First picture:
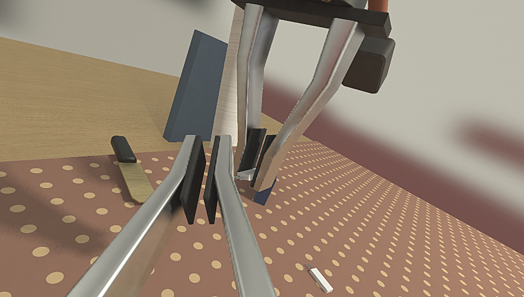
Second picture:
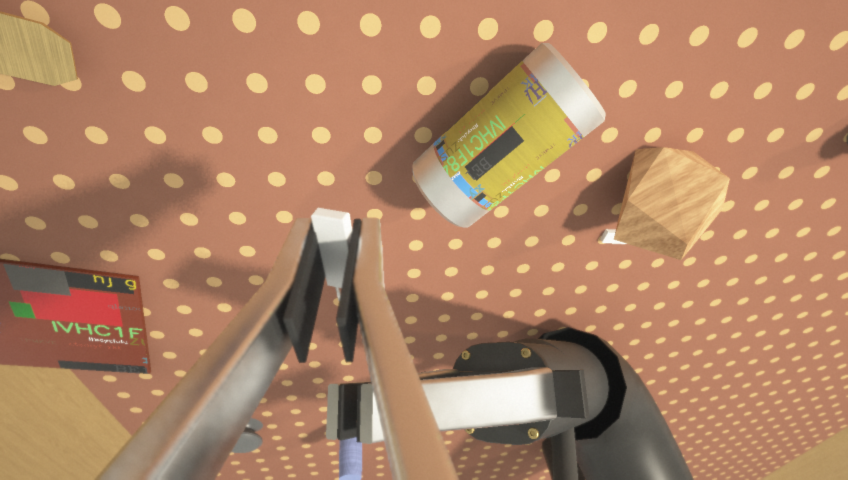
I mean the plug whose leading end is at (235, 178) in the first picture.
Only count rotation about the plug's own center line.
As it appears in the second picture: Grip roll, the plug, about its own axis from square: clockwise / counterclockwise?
Clockwise

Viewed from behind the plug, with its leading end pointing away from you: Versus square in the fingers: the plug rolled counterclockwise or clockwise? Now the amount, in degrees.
16° clockwise

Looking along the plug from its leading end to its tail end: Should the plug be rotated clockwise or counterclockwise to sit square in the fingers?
Clockwise
